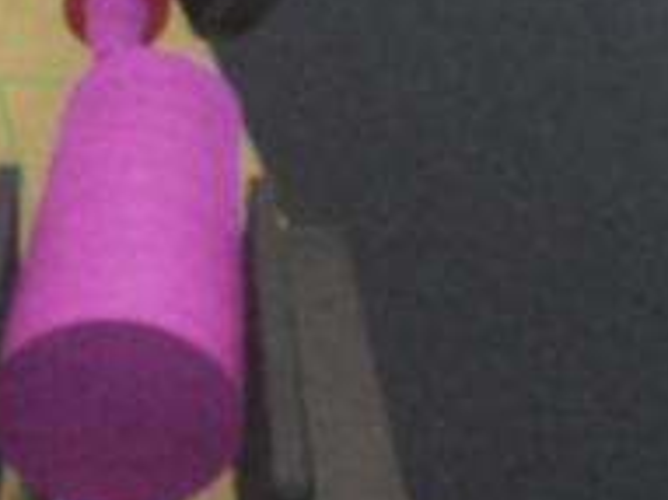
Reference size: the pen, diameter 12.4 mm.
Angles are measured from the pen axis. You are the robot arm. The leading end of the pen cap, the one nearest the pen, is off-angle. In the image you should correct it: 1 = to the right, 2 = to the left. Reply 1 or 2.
2
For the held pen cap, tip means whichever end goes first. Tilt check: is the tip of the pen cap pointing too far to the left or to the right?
right
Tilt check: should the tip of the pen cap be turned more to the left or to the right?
left
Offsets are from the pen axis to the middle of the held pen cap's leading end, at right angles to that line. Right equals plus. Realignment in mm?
-4.0 mm
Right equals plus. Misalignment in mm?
4.0 mm
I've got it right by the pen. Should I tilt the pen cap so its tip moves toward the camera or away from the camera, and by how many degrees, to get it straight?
Tip toward the camera, 3°
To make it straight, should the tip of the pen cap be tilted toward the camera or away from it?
The tip should be tilted 3° toward the camera.
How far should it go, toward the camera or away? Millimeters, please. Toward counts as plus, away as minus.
+2.7 mm
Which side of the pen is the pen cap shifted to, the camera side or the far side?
The far side, 2.7 mm.
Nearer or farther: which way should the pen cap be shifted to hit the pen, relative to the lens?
Nearer
